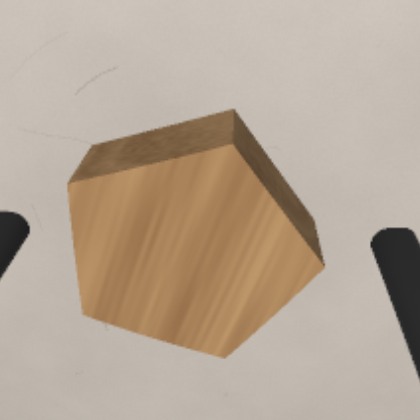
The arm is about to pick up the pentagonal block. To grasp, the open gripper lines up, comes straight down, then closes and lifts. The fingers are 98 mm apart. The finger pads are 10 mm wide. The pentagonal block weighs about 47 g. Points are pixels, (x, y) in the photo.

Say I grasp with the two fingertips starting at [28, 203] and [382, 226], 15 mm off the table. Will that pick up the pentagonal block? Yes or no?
Yes
